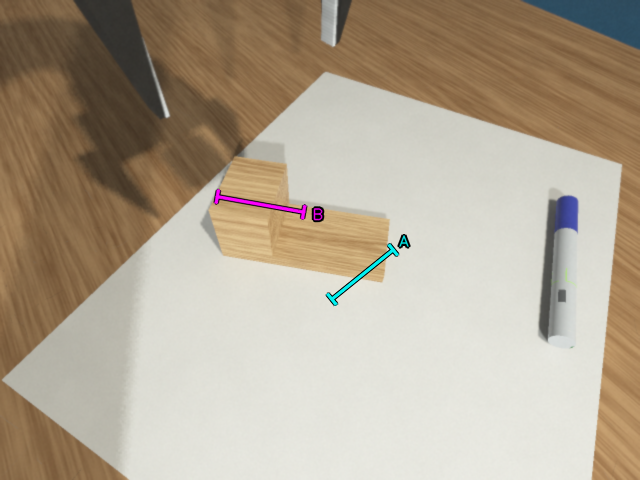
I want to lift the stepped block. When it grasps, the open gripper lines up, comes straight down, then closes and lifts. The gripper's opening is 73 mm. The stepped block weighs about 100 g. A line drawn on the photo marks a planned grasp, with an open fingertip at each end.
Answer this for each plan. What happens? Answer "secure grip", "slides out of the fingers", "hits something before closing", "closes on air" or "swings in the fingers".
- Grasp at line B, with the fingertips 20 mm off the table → secure grip
